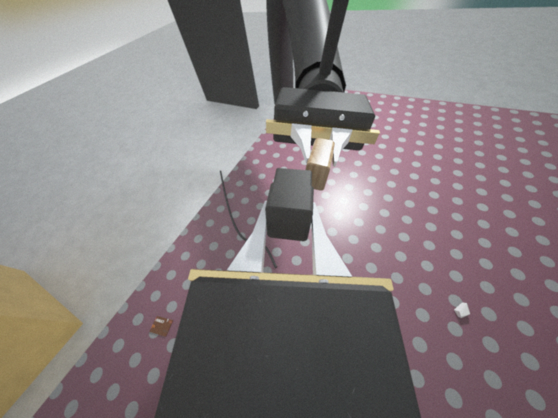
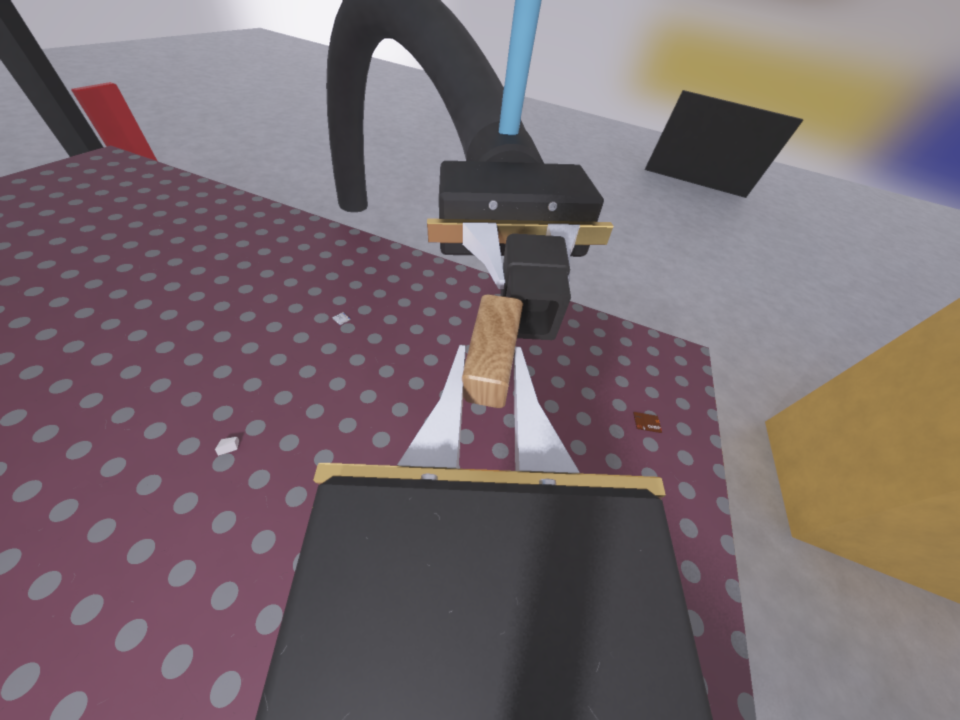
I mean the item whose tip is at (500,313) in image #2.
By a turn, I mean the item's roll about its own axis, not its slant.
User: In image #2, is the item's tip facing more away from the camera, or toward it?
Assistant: Away
